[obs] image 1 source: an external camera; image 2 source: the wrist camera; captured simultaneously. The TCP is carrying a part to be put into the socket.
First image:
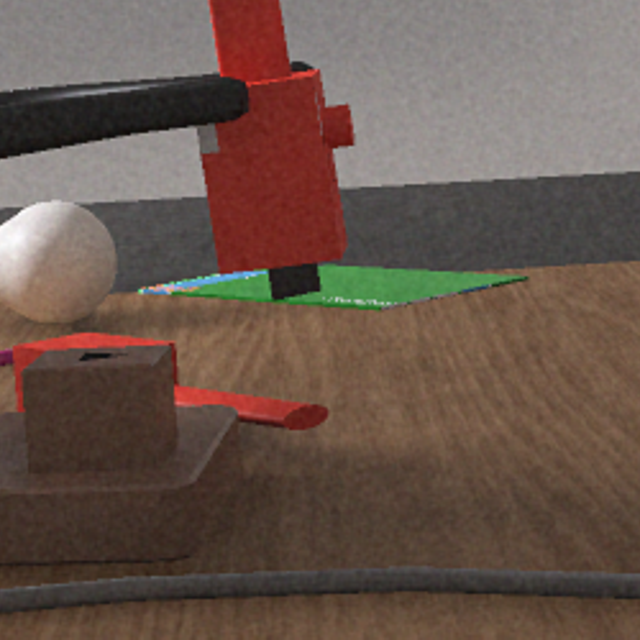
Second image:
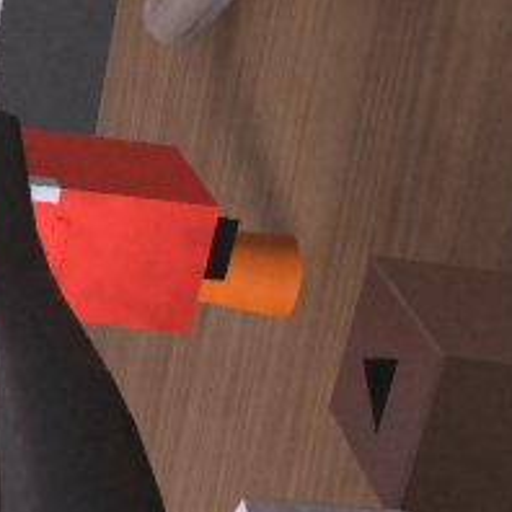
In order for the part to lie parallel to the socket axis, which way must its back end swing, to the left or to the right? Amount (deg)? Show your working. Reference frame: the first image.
Leading end at (290, 294)
30 mm back along its center line: (258, 90)
If it were straight, that would be at (274, 88)
The difference has a component of 16.4 px to the left
At about 6.91 px/mm, that's 16.4 / 6.91 = 2.4 mm
Its back end leans asin(2.4 / 30) = 5° that way, so its leading end points to the right
Answer: 5 deg right
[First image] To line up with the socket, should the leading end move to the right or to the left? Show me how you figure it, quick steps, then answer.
Leading end at (290, 294), socket at (97, 356)
Gap along the axis ≈ 7.6 mm
Pushed straight in, it lands at (294, 347)
Its miss has a component of 197.5 px to the right
Scale that way ≈ 6.85 px/mm
Offset = 197.5 / 6.85 = 28.8 mm
Answer: Left
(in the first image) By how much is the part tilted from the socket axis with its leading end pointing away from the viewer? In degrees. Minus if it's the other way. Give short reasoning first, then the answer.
If it were straight, the part would be seen about 82° from end-on
It's seen about 82° from end-on
Its back end leans 82 - 82 = 0°
Answer: 0
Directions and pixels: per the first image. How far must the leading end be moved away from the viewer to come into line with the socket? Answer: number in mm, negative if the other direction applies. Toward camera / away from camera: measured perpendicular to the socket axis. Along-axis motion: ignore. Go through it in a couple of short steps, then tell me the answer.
The first image: leading end at (290, 294), socket at (97, 356)
The second image: leading end at (226, 241), socket at (378, 384)
Let g be the gap along the axis, d the offset away from the first image's camera, and s the offset to the right in the first image
s ≈ 28.8 mm
In the first image it looks 6.7 mm out along the axis: 0.99 g + 0.15 d - 0.01 s = 6.7
In the second image it looks -13.7 mm across the axis (down is positive): 0.94 d - 0.35 s = -13.7
Solving: g = 7.6 mm, d = -3.9 mm
Answer: 3.9
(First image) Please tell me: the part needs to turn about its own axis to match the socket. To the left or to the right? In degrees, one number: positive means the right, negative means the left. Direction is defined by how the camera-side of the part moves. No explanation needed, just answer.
-1
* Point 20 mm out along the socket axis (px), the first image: (86, 220)
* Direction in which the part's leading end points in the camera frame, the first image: [0.15, 0.99, -0.02]
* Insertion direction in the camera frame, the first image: [0.08, 1.00, -0.02]
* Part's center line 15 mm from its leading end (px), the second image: (98, 226)
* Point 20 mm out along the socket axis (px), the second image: (167, 355)
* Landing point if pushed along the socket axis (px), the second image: (293, 250)
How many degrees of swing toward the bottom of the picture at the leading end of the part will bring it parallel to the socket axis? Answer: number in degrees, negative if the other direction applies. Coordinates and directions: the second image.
1
